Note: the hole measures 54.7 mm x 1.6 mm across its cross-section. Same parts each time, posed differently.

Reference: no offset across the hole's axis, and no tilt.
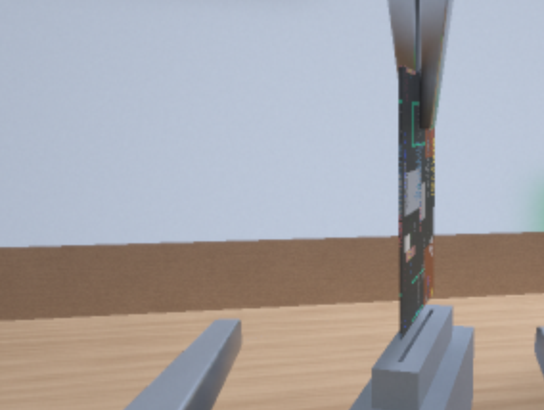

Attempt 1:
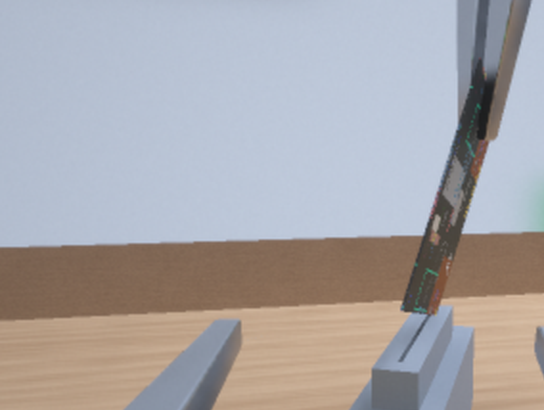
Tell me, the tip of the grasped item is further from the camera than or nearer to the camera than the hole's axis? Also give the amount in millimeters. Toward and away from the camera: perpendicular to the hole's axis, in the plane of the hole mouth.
Nearer, 6.5 mm

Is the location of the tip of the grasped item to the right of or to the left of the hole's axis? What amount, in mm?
Right, 0.8 mm

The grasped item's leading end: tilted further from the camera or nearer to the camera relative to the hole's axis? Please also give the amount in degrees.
Nearer, 16 degrees

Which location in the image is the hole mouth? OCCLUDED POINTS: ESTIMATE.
(418, 332)

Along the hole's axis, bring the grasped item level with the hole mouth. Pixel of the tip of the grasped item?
(420, 339)

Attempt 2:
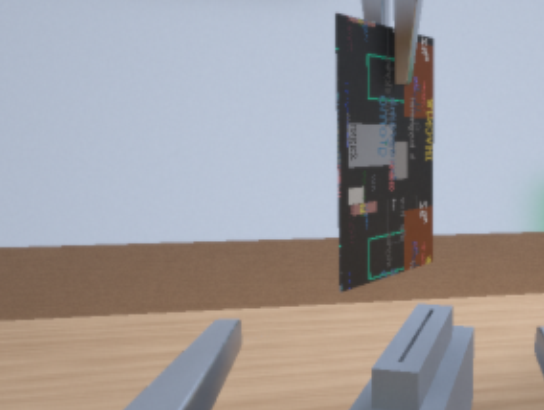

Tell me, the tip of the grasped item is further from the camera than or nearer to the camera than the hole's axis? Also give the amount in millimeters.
Nearer, 1.6 mm

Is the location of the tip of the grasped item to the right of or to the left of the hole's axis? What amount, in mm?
Left, 9.9 mm

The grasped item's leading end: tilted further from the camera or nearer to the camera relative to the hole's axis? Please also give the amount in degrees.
Nearer, 1 degree

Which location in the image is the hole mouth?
(418, 332)

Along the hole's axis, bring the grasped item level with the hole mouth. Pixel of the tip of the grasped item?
(391, 334)
